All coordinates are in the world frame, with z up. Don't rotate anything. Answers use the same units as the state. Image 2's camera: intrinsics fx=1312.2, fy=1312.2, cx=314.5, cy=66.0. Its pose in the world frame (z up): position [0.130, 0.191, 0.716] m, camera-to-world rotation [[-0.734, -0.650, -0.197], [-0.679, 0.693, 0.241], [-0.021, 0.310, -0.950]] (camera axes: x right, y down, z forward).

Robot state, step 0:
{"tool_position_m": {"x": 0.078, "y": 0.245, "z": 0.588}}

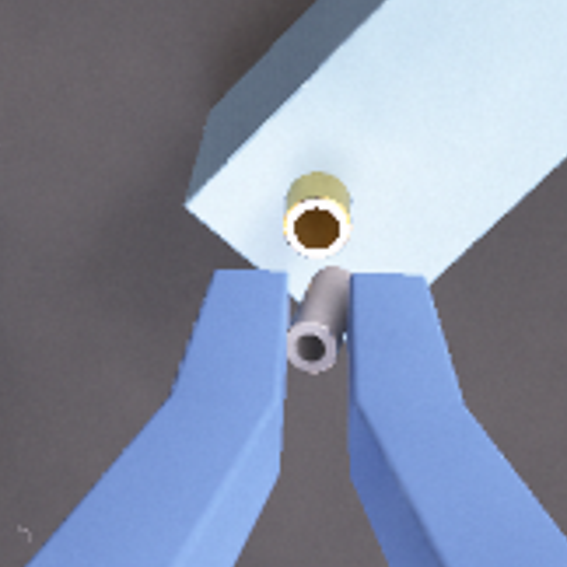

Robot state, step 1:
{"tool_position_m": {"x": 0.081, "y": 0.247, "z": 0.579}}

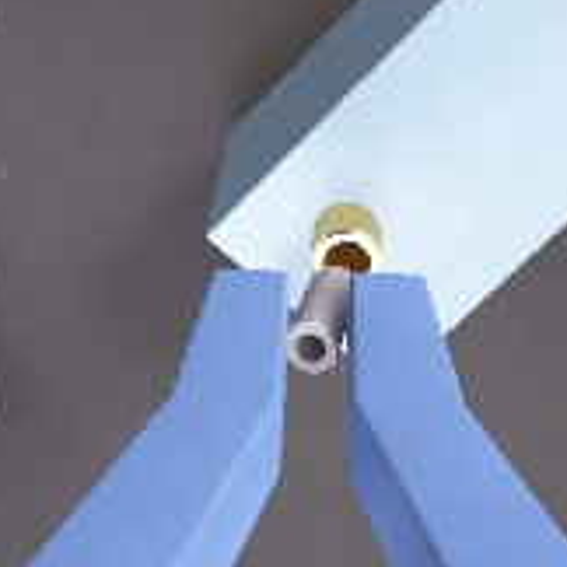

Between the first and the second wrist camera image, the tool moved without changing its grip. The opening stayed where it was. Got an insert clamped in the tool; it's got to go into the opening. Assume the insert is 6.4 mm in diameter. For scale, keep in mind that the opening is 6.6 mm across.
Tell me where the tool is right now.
{"x": 0.081, "y": 0.247, "z": 0.579}
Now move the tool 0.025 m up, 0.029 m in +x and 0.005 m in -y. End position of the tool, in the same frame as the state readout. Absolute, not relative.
{"x": 0.110, "y": 0.242, "z": 0.604}
